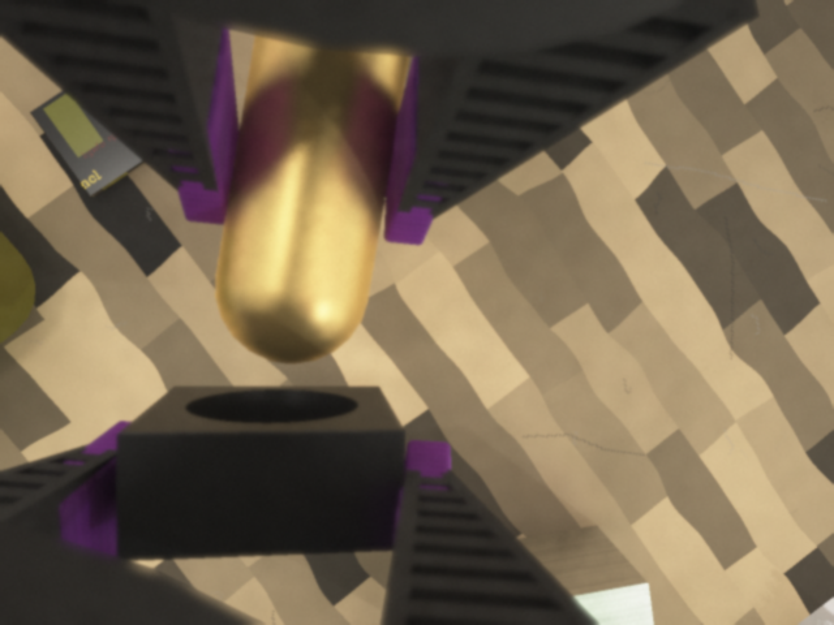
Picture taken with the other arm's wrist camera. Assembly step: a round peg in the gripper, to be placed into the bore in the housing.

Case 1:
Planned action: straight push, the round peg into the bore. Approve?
No. Tilt the round peg's rear end 8° left, pivoting on its tip. Move the round peg 1.1 mm left and 8.2 mm closer to the camera. Then push it straight in.
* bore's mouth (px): (274,404)
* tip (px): (281,361)
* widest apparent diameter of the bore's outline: 173 px
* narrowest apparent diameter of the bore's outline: 34 px
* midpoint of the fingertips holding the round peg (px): (311,187)
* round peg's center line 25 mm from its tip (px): (304,222)
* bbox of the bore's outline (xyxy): [185, 389, 358, 423]
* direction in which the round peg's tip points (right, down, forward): [-0.17, 0.98, 0.03]
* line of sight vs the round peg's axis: 82°
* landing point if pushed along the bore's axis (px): (280,395)
